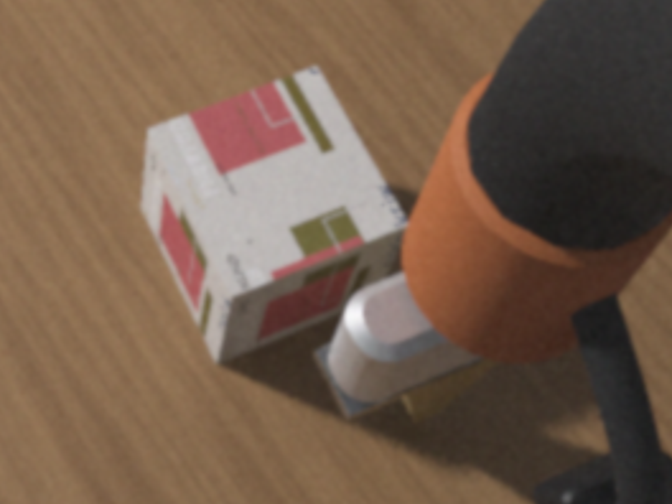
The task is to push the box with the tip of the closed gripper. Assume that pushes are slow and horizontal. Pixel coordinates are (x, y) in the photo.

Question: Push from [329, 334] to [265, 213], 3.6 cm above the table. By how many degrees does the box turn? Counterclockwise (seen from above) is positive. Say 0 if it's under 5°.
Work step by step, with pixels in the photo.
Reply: In the photo, it goes mostly up.
The center of mass is at [266, 215].
The push's line passes through the center of mass.
Pushing up, through the center of mass, slides it with almost no turn.
Answer: 0
